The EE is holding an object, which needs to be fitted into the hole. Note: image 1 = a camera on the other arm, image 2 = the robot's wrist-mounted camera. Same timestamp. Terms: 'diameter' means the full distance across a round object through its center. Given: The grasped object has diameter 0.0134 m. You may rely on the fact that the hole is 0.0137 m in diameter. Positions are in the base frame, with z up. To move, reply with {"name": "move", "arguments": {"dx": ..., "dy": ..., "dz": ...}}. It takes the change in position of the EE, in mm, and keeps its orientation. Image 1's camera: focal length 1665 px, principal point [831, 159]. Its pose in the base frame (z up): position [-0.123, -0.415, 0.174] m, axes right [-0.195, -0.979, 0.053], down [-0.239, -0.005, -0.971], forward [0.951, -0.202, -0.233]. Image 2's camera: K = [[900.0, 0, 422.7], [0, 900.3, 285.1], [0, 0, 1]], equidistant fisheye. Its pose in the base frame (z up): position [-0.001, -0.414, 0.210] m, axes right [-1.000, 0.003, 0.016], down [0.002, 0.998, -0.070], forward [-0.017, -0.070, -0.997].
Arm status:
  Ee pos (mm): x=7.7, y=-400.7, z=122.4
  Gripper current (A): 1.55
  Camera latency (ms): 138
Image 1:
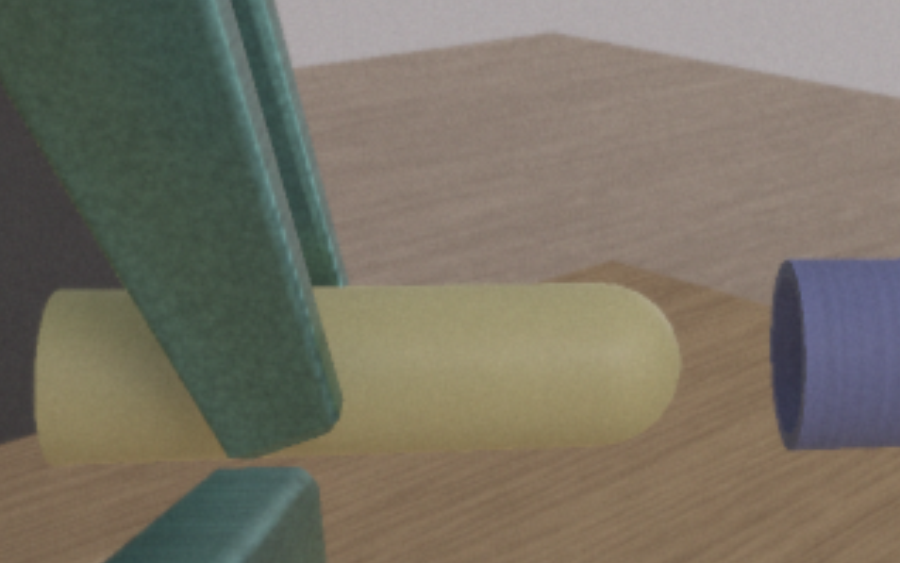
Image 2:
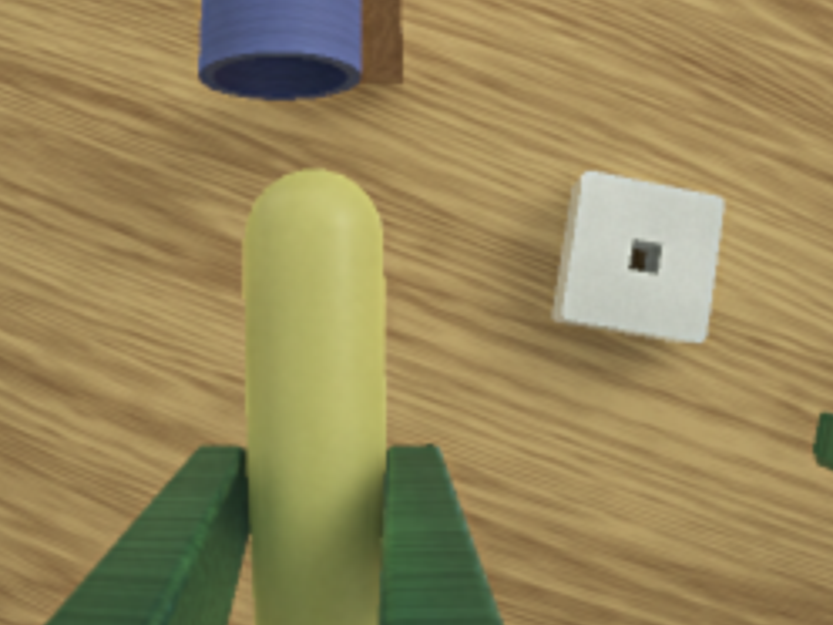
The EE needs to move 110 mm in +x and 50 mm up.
{"name": "move", "arguments": {"dx": 110.0, "dy": 0.0, "dz": 50.0}}
